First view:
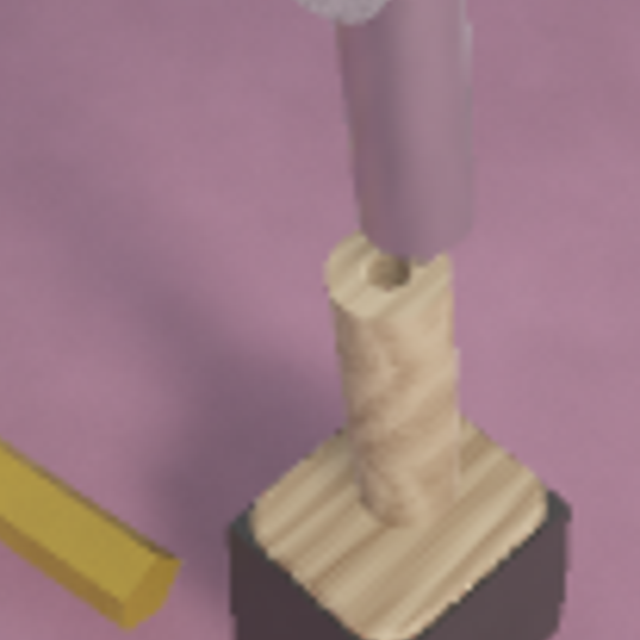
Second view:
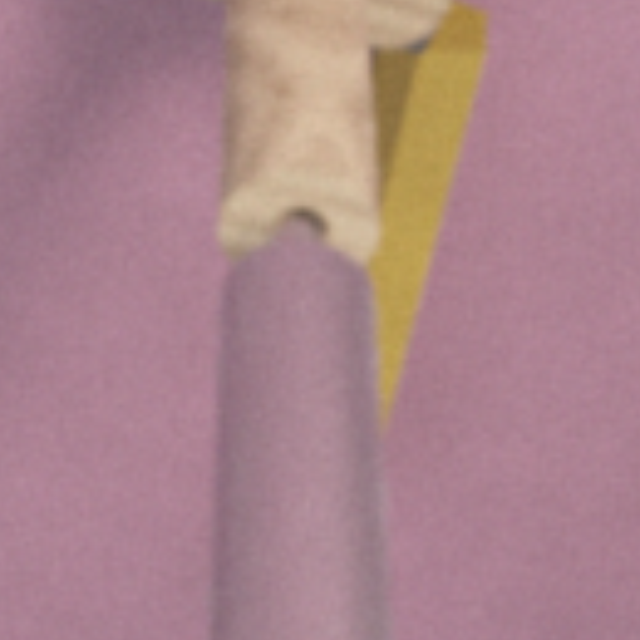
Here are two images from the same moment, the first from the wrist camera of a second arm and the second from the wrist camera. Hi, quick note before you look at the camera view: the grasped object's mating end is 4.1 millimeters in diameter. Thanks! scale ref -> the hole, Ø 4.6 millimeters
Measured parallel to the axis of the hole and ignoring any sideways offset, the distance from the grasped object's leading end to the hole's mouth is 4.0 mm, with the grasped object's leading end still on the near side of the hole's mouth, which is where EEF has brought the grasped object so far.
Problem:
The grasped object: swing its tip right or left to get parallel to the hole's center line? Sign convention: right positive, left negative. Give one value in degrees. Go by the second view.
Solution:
0
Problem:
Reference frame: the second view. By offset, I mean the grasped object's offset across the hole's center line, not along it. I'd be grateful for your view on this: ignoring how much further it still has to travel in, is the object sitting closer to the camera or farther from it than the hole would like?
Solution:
closer
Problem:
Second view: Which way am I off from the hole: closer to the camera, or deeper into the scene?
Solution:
Closer to the camera.
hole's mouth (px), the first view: (388, 270)
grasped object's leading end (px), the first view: (420, 255)
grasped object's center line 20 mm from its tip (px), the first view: (408, 116)
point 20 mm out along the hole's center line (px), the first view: (374, 137)
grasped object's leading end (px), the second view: (296, 232)
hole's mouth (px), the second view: (298, 230)
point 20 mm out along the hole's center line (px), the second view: (301, 435)
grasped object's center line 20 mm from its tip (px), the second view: (299, 445)
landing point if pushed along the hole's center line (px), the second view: (296, 194)
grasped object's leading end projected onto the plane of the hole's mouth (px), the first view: (422, 280)
